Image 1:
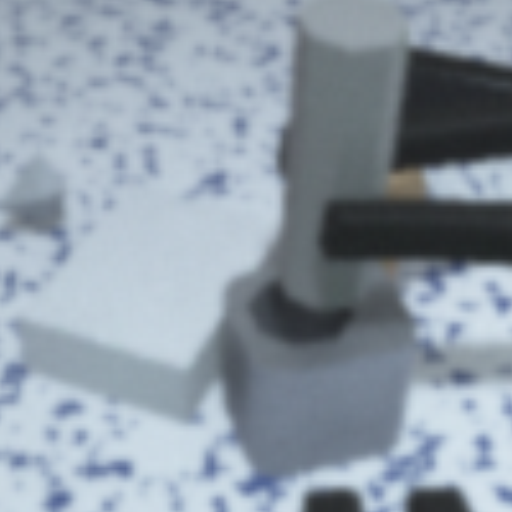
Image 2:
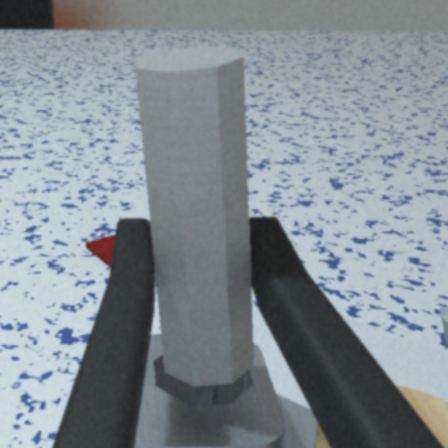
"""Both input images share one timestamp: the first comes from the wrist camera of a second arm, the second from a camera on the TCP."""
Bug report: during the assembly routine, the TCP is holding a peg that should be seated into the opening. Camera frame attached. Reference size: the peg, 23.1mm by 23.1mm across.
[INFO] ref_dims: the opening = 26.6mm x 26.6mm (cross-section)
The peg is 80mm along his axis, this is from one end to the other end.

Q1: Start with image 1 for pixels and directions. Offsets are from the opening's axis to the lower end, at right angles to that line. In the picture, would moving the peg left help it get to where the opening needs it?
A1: Yes

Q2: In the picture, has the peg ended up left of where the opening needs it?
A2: No

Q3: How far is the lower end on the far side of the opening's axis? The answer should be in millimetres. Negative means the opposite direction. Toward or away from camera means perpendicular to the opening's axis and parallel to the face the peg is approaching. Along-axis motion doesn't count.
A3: +2.4

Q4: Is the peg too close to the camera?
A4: No.

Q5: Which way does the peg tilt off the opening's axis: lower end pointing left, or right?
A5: left

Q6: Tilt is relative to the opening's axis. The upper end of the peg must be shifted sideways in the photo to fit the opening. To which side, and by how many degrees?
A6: Left, 1.7°

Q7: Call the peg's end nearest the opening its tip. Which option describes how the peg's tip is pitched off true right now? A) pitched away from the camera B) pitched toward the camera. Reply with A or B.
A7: A

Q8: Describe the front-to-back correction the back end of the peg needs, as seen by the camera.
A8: Leaning away from the camera
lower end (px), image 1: (324, 276)
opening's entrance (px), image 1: (300, 309)
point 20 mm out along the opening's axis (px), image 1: (304, 250)
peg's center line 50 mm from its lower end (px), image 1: (341, 125)
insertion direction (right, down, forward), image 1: [0.00, 0.67, 0.74]
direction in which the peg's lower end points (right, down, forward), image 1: [-0.02, 0.60, 0.80]
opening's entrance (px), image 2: (202, 372)
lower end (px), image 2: (207, 356)
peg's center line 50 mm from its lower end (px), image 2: (195, 182)
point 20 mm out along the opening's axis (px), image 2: (204, 311)
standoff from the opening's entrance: 9.9 mm
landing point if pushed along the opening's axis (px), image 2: (205, 386)
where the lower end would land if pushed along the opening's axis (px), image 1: (322, 305)
